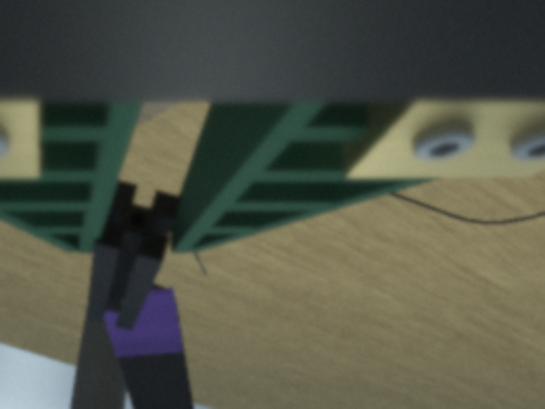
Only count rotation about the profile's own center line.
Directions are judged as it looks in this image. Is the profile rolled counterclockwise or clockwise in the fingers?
Clockwise

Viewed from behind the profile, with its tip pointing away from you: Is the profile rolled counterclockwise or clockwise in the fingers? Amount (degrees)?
Clockwise, 17°
